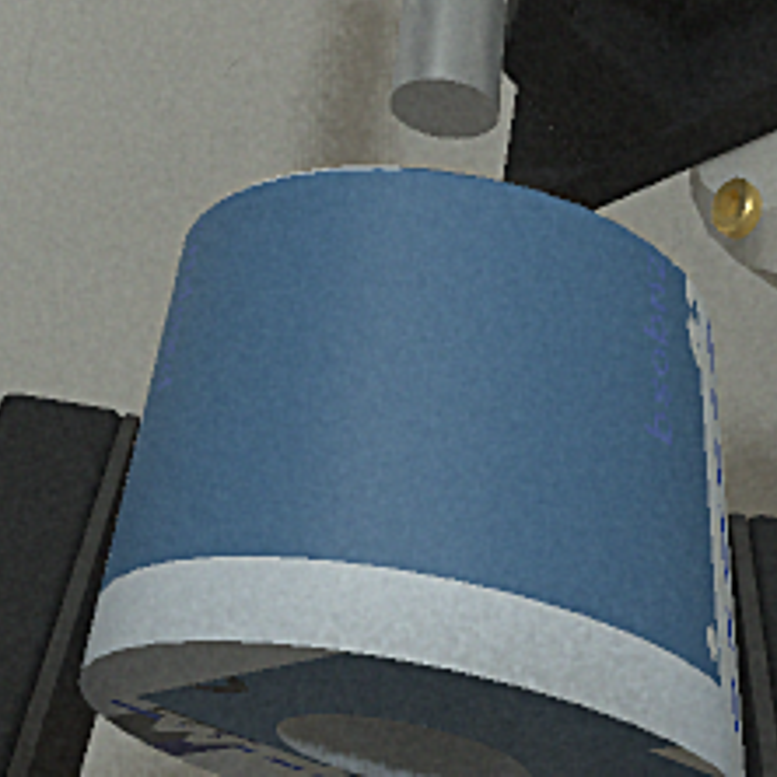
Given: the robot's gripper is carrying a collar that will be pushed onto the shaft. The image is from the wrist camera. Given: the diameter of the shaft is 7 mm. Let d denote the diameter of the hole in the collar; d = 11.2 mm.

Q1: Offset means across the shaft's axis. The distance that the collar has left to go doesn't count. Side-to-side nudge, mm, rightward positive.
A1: -1 mm

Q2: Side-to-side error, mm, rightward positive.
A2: 1 mm

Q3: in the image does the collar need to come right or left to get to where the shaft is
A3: left

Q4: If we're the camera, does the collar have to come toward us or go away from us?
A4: away from us

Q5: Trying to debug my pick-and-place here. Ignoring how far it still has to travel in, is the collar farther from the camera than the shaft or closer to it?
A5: Closer
